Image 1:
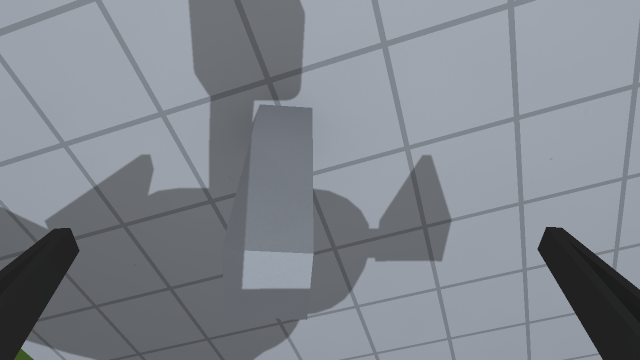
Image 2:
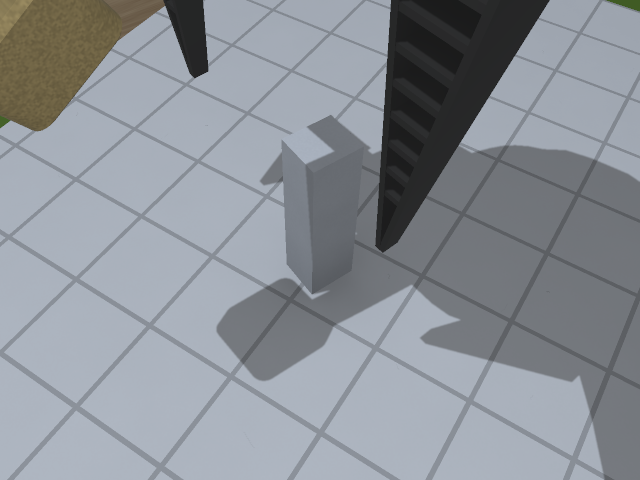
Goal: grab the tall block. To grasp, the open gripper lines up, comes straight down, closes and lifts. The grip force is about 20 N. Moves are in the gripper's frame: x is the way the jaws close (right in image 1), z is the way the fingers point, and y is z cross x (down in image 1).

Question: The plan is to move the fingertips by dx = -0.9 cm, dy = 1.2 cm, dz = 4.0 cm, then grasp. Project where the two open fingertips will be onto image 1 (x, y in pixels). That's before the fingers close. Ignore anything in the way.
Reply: (118, 183) and (442, 183)

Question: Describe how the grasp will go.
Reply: It's held firmly, and lifts cleanly.

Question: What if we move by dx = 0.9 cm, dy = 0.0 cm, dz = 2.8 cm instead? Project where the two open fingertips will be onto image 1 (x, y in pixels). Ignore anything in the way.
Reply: (157, 171) and (526, 171)

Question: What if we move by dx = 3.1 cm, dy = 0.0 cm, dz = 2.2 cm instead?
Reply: (232, 184) and (617, 184)

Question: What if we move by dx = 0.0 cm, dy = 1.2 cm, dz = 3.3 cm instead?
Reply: (141, 196) and (478, 196)

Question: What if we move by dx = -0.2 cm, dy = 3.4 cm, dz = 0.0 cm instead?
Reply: (107, 339) and (494, 336)
